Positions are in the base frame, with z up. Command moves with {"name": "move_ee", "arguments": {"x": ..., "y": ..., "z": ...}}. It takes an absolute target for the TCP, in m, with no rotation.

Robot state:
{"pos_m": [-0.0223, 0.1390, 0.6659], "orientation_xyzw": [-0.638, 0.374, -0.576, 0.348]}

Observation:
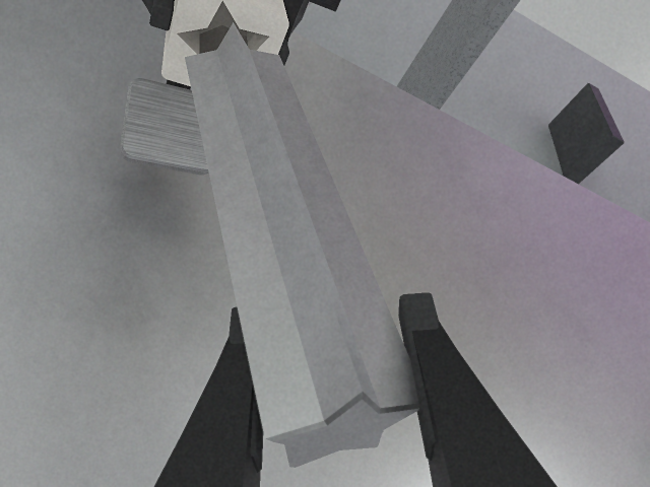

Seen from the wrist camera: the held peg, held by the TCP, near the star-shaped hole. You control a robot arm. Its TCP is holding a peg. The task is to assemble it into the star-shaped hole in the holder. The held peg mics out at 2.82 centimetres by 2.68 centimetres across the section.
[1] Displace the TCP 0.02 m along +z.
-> {"name": "move_ee", "arguments": {"x": -0.0223, "y": 0.1390, "z": 0.6859}}
